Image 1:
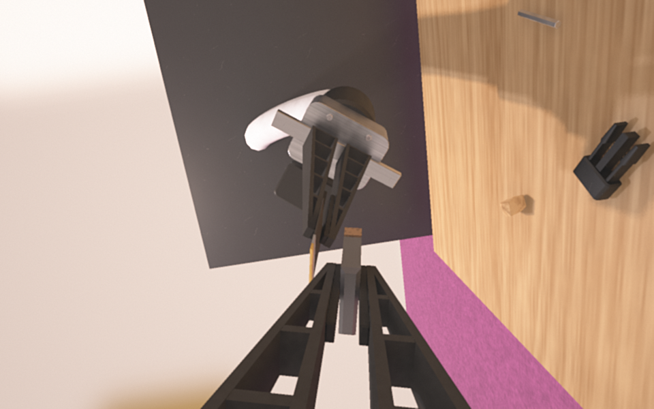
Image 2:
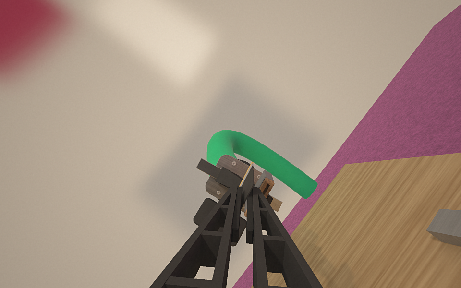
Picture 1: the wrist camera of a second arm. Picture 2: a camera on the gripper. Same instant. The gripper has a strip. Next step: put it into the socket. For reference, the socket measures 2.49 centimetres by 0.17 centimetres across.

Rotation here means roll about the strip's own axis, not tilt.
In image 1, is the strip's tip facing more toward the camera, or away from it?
Toward
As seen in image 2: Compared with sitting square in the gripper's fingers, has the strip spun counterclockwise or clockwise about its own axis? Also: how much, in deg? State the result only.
Clockwise, 24 deg
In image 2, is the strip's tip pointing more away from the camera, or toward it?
Away
